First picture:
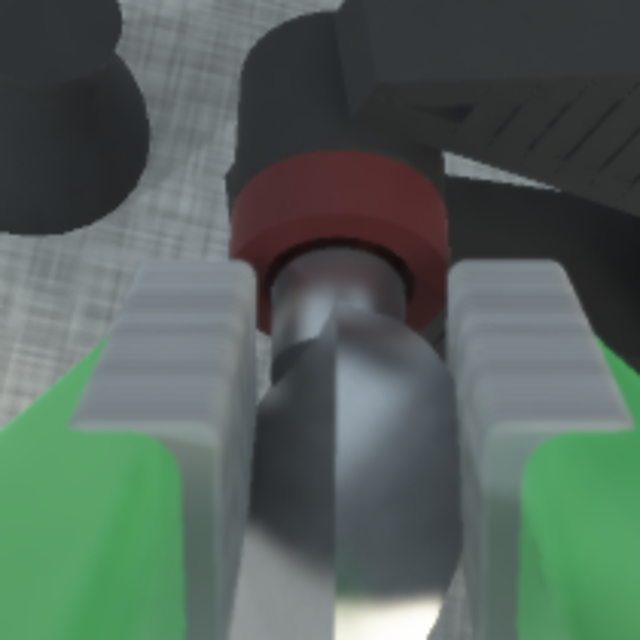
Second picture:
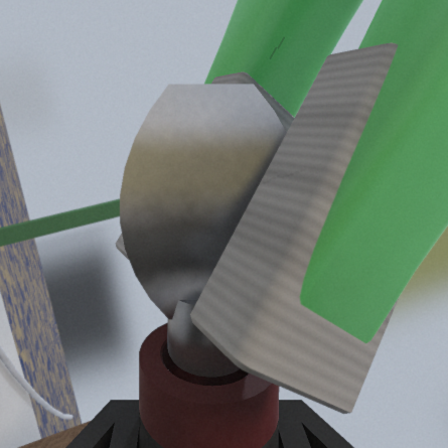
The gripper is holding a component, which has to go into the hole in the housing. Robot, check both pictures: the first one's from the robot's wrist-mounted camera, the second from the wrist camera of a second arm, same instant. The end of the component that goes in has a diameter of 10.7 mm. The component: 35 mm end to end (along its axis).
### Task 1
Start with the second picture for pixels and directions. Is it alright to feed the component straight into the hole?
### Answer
Yes. It's lined up and straight, so slide it straight in.
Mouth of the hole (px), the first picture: (338, 286)
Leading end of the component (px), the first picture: (338, 287)
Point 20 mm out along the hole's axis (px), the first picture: (337, 500)
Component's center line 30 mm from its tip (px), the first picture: (336, 628)
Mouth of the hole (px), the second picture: (208, 351)
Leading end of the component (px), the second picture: (208, 350)
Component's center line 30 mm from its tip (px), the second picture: (209, 123)
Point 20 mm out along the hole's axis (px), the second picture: (208, 202)
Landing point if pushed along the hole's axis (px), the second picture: (208, 351)
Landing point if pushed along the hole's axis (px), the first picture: (338, 286)
